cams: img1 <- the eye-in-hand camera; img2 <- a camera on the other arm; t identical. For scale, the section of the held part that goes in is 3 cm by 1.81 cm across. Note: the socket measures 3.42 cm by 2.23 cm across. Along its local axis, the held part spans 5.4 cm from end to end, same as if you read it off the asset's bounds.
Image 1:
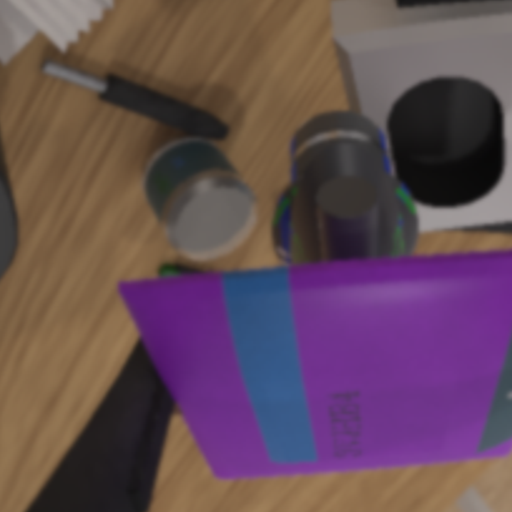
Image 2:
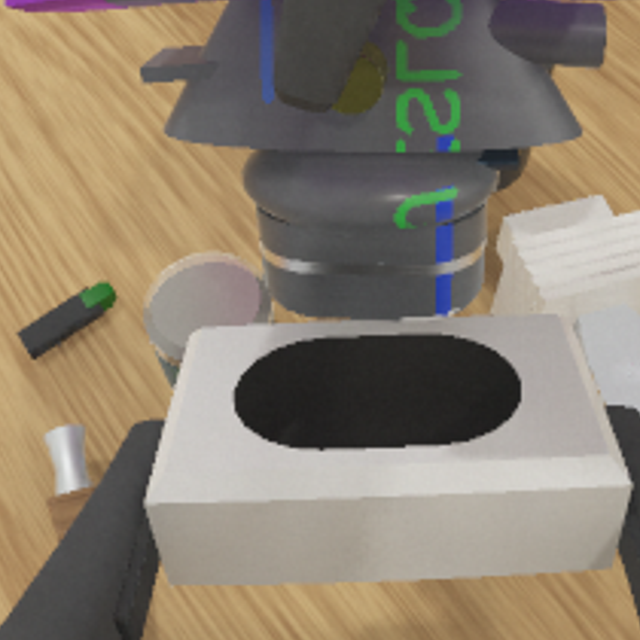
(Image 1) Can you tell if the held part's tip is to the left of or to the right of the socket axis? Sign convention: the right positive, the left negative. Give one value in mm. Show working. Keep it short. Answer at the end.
Tip at [339, 168], socket at [448, 147]
Gap along the axis ≈ 1.7 mm
Pushed straight in, it lands at [338, 162]
Its miss has a component of 110.7 px to the left
Scale that way ≈ 5.18 px/mm
Offset = 110.7 / 5.18 = 21.4 mm
=> -21.4
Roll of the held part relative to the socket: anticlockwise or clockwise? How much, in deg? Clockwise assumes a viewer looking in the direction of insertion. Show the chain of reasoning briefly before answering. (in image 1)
Across its tip, its midline runs from [294, 172] to [383, 165]
Matched to the socket, that would run from [295, 176] to [383, 160]
So it's rolled about 8° clockwise
=> 8 degrees clockwise
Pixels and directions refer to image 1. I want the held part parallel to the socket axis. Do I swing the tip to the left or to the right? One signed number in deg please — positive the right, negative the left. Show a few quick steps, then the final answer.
Tip at [339, 168]
50 mm back along its center line: [360, 397]
If it were straight, that would be at [346, 399]
The difference has a component of 14.7 px to the right
At about 6.72 px/mm, that's 14.7 / 6.72 = 2.2 mm
Its rear end leans asin(2.2 / 50) = 3° that way, so its tip points to the left
=> 3
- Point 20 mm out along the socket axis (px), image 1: [463, 223]
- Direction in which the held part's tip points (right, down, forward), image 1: [-0.06, -0.83, 0.56]
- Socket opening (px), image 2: [377, 386]
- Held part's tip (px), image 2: [373, 284]
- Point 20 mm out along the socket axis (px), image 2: [371, 232]
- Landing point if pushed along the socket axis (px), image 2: [374, 295]
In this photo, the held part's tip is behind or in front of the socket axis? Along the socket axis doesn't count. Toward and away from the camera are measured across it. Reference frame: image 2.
Behind
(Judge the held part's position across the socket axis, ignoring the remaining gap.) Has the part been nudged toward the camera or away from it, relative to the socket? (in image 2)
Away from it
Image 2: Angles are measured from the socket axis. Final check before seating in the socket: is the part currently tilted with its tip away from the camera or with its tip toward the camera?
It is tilted with its tip 3° away from the camera.
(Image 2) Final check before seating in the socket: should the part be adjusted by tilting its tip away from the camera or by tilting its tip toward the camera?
It should be adjusted by tilting its tip 3° toward the camera.
